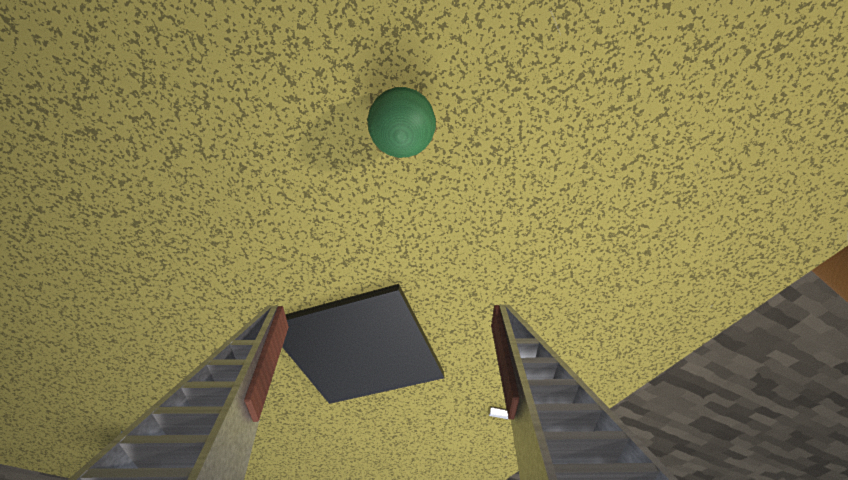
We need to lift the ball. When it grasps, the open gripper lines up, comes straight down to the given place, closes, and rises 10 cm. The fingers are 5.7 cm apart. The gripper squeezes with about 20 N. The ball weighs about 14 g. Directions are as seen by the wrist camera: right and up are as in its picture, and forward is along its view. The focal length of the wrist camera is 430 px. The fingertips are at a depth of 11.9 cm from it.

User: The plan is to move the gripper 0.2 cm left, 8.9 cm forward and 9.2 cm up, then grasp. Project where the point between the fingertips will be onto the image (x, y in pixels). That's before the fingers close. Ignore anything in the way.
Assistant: [401, 94]

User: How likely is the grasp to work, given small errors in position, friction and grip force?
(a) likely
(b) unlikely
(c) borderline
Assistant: b

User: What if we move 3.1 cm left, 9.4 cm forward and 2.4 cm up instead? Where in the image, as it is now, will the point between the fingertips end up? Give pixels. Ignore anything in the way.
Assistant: [341, 234]

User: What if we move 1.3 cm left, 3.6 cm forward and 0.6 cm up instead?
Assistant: [361, 282]

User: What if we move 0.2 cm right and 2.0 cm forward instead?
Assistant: [402, 304]

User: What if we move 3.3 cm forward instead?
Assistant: [397, 299]
